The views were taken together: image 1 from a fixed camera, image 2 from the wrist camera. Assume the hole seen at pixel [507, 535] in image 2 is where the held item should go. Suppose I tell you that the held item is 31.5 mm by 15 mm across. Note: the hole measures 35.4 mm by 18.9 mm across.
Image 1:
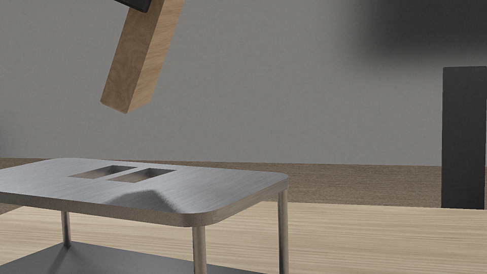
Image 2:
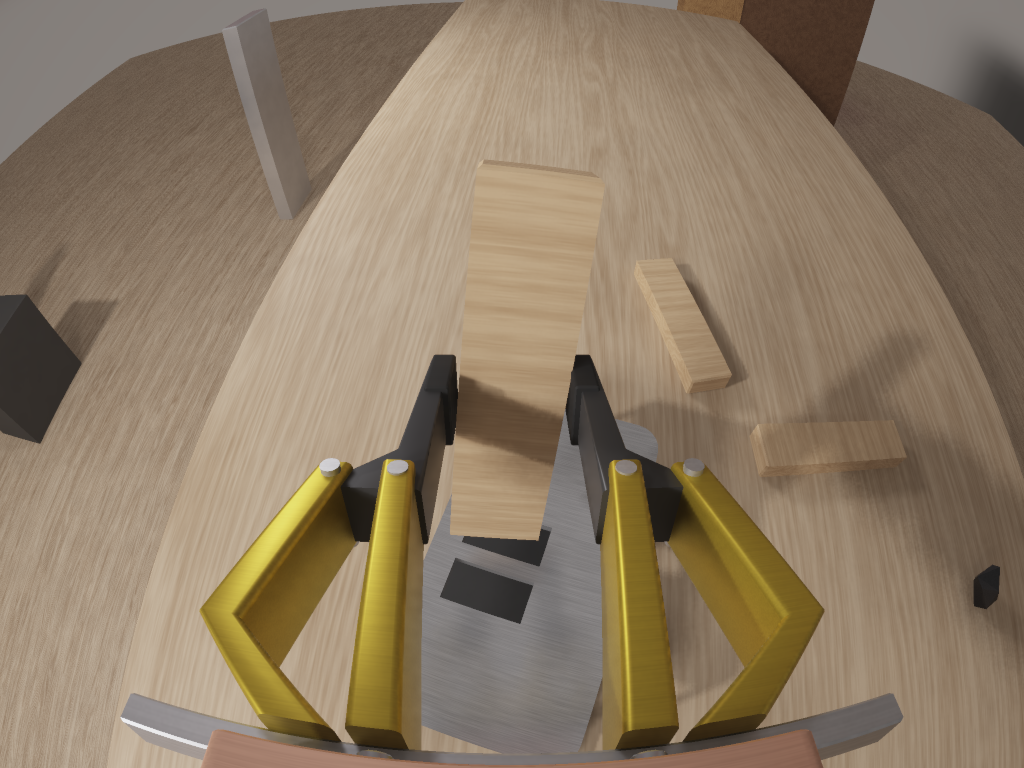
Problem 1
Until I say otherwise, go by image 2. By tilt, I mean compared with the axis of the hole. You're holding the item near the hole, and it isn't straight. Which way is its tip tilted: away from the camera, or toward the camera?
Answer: toward
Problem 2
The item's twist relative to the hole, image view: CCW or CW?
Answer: CCW
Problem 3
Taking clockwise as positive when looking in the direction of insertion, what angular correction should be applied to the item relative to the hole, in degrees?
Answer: 18°
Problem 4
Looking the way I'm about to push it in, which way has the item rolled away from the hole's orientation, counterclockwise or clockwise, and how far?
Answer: Counterclockwise, 18°.
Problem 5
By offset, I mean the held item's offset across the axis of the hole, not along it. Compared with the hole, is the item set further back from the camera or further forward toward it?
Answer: Further forward
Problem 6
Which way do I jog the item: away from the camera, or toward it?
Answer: away
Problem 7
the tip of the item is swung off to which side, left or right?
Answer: left
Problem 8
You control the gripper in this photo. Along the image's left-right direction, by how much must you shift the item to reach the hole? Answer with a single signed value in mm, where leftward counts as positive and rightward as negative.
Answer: -5.0 mm
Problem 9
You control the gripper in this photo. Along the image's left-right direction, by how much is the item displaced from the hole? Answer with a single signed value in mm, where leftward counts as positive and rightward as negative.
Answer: +5.0 mm
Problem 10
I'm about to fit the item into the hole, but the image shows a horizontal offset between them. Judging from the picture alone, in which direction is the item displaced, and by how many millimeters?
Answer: Left, 5.0 mm.
